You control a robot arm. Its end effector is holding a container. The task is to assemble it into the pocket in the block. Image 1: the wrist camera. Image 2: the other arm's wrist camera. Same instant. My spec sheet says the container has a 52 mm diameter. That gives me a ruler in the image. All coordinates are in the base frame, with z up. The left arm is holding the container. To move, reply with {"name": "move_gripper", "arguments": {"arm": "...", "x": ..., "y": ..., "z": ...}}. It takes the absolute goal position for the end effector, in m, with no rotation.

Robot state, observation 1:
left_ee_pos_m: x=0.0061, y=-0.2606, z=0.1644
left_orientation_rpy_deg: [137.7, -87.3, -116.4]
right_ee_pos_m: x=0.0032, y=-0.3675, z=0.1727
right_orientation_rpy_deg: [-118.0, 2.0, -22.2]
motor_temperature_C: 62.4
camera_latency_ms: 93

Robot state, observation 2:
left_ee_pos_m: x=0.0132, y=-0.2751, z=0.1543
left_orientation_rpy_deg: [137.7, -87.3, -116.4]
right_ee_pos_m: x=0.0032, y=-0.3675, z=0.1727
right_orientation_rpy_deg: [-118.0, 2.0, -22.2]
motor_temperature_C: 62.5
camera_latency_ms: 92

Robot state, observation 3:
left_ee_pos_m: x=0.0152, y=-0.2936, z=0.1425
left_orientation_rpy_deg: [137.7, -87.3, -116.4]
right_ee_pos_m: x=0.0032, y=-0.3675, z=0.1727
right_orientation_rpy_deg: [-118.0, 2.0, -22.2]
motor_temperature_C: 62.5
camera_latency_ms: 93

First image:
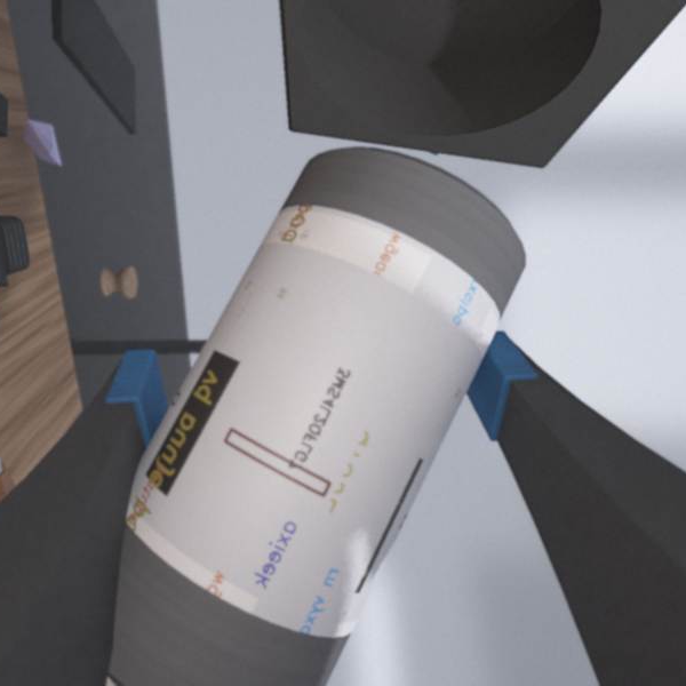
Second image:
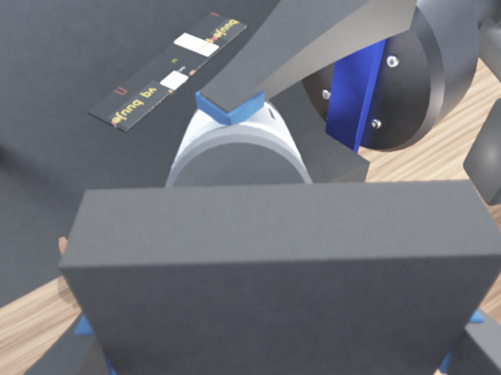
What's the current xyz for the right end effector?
x=0.0032, y=-0.3675, z=0.1727
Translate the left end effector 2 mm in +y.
{"name": "move_gripper", "arguments": {"arm": "left", "x": 0.0152, "y": -0.2916, "z": 0.1425}}
